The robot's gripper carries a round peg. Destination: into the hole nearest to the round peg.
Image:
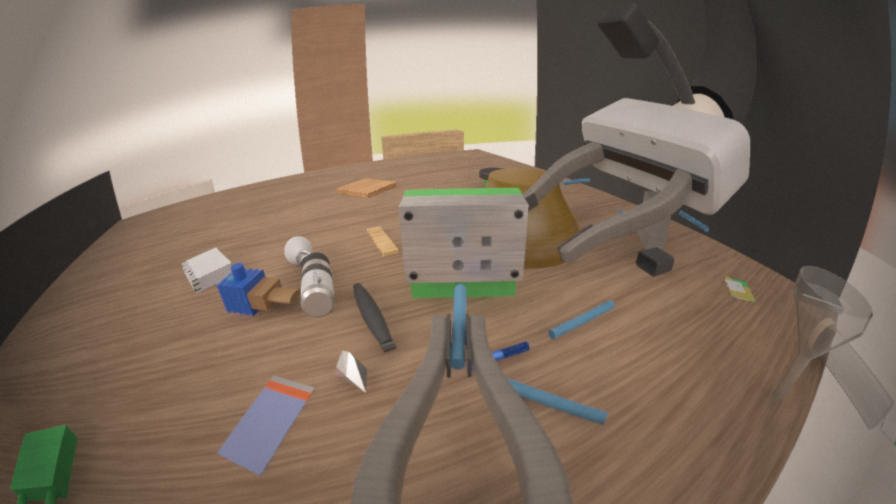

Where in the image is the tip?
(460, 289)
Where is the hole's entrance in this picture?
(458, 265)
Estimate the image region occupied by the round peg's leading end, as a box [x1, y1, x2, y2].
[454, 284, 466, 294]
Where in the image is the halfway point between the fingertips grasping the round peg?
(458, 323)
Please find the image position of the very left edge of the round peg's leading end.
(454, 289)
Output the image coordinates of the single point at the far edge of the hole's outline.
(458, 270)
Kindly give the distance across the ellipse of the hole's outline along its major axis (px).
12
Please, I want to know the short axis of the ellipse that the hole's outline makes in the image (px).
11
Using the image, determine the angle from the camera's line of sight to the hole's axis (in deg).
29
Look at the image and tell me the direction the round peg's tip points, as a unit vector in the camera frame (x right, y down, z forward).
[0.03, -0.45, 0.89]
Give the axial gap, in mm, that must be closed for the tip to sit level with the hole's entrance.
23.7 mm
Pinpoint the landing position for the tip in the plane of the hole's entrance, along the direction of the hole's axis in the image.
(459, 268)
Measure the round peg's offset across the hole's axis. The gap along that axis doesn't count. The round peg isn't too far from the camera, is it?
Yes, it is.
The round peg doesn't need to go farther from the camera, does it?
No, it doesn't.
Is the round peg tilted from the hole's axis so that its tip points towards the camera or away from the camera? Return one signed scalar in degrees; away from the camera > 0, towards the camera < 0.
1
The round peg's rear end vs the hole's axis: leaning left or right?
Left
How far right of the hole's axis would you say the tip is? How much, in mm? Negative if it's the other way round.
1.0
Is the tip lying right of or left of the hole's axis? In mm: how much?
1.0 mm right
